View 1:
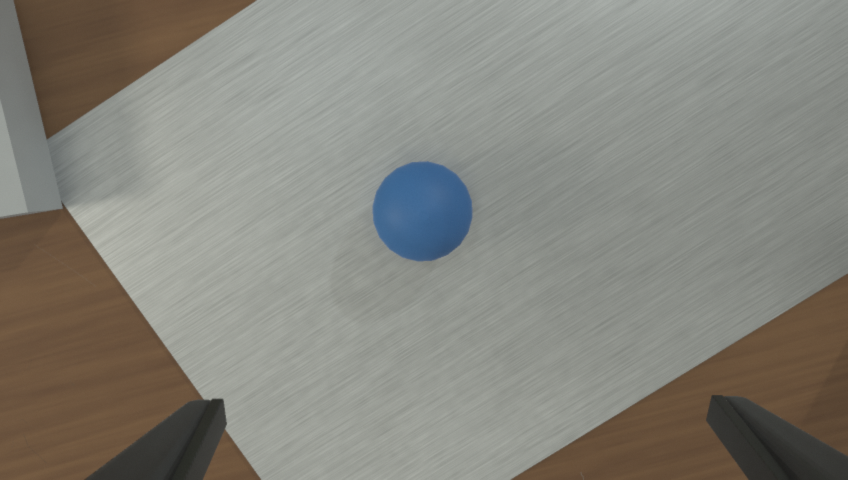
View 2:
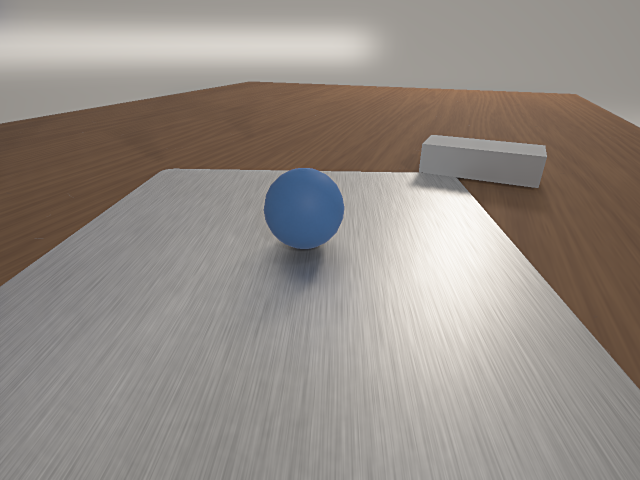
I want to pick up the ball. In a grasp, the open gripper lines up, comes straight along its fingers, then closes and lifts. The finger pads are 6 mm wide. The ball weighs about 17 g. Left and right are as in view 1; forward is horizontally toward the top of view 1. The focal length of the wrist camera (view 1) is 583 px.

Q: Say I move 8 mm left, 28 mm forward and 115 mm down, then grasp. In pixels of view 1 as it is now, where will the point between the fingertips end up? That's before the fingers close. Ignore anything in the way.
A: (417, 210)

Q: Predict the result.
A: It's held firmly, and lifts cleanly.
